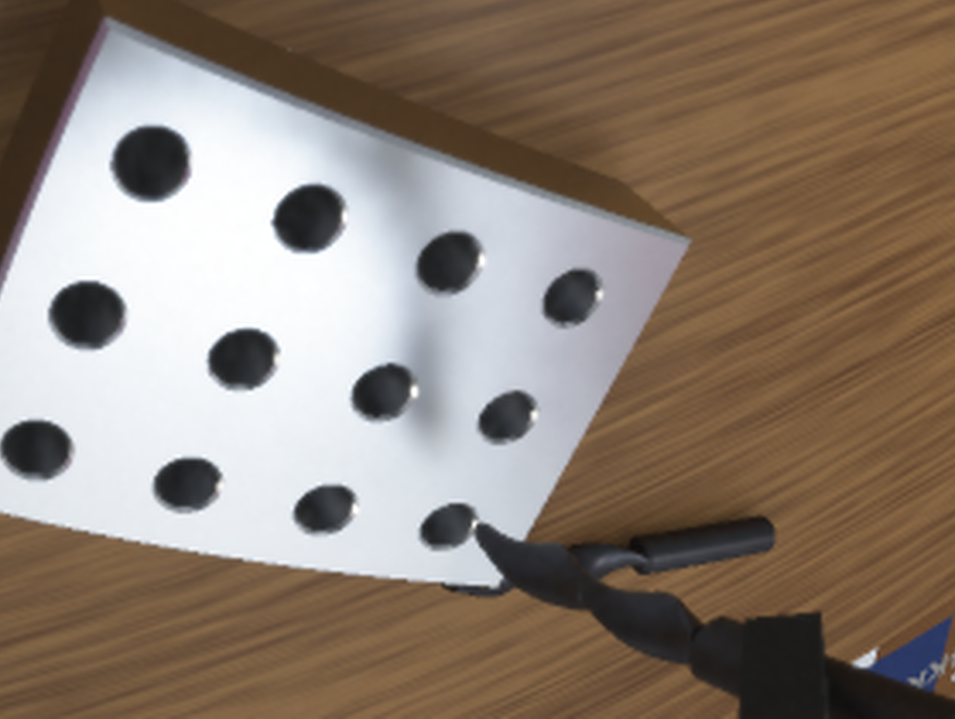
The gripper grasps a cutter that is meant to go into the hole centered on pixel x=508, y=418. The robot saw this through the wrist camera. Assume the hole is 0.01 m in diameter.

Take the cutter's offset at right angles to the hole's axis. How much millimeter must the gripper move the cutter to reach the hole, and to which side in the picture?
14.4 mm to the right
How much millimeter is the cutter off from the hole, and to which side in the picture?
14.4 mm to the left
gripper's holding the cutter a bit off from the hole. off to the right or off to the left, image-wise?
to the left
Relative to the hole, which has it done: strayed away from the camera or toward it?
away
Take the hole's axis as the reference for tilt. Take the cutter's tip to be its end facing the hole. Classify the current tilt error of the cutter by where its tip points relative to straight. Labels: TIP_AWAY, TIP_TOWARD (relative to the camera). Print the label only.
TIP_AWAY
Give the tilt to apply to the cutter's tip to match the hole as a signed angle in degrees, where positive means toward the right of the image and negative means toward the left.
+18°
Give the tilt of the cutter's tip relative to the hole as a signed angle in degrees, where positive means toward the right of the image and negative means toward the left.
-18°
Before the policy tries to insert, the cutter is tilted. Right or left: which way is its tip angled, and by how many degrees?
Left, 18 degrees
